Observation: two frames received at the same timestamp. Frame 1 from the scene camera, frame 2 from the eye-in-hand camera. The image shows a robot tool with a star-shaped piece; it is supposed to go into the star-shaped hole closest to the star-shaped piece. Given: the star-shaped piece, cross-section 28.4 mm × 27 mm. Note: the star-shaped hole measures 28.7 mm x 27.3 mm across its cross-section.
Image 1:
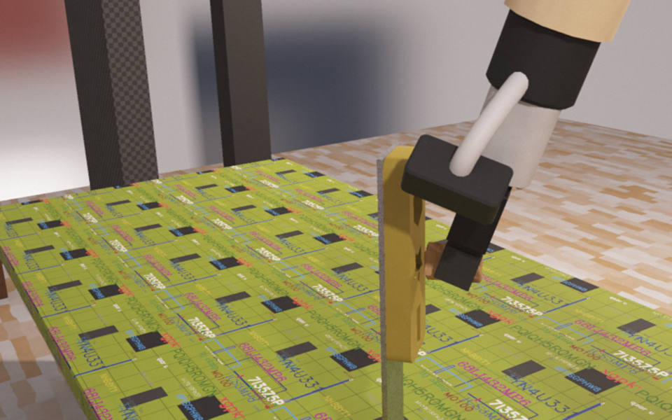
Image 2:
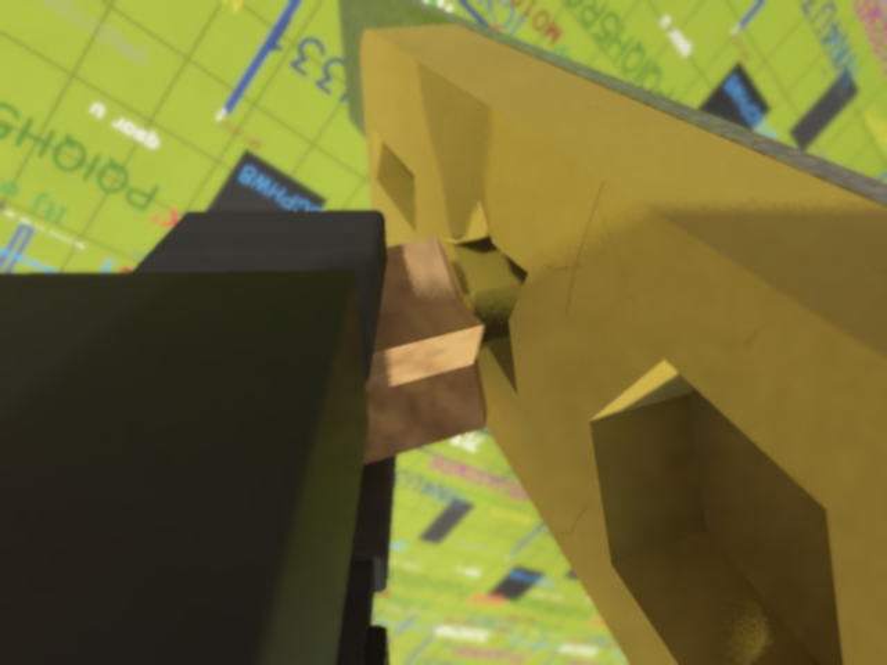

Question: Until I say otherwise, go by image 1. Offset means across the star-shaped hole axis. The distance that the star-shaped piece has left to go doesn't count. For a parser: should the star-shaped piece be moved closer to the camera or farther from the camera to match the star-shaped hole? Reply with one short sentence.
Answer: It should be moved closer to the camera.
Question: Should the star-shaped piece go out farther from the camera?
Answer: No
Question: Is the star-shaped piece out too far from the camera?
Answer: Yes
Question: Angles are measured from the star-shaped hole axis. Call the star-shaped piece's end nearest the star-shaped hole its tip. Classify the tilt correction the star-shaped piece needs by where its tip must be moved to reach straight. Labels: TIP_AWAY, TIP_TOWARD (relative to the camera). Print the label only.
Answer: TIP_AWAY
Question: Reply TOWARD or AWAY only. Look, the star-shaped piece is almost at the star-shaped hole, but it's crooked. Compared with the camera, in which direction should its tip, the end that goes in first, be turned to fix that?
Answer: AWAY
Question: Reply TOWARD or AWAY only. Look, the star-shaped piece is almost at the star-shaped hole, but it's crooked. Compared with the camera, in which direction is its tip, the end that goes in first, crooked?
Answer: TOWARD
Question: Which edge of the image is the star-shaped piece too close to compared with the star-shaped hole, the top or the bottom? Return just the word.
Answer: top
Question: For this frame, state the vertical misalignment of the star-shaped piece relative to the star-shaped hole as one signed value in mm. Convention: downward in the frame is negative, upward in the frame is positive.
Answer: +3.9 mm
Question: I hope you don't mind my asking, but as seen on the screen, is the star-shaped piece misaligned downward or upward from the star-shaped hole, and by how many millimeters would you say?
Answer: Upward, 3.9 mm
